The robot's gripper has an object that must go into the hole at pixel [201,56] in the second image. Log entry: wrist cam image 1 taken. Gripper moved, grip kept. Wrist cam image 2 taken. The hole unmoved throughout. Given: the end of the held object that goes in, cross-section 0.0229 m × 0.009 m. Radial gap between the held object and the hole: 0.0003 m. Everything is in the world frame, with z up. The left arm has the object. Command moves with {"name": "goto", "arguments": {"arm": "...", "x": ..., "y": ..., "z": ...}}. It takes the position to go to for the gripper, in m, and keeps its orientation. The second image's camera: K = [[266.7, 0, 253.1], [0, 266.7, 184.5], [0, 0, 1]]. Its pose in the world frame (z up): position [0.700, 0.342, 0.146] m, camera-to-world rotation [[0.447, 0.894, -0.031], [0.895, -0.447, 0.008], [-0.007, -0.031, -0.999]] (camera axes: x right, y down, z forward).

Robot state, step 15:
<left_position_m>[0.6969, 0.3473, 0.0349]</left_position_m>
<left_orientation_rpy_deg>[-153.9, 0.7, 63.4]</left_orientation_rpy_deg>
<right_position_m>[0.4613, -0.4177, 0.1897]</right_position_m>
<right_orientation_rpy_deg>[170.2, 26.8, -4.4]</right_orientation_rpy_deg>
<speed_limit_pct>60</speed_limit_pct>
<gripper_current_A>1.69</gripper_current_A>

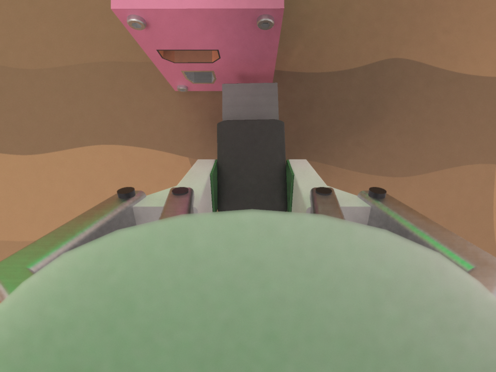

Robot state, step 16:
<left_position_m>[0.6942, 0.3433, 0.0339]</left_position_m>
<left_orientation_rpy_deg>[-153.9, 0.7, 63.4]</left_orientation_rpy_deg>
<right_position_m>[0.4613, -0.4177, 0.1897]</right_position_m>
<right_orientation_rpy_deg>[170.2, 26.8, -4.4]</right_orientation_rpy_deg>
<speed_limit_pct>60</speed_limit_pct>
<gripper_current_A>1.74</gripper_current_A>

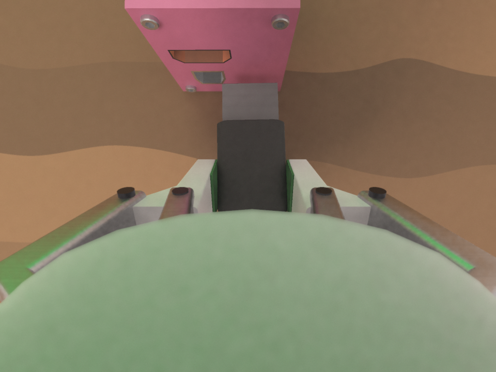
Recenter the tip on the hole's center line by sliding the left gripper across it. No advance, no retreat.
{"name": "goto", "arguments": {"arm": "left", "x": 0.6853, "y": 0.3257, "z": 0.0396}}

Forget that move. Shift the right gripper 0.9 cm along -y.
{"name": "goto", "arguments": {"arm": "right", "x": 0.4613, "y": -0.4267, "z": 0.1897}}

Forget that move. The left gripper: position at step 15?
[0.6969, 0.3473, 0.0349]
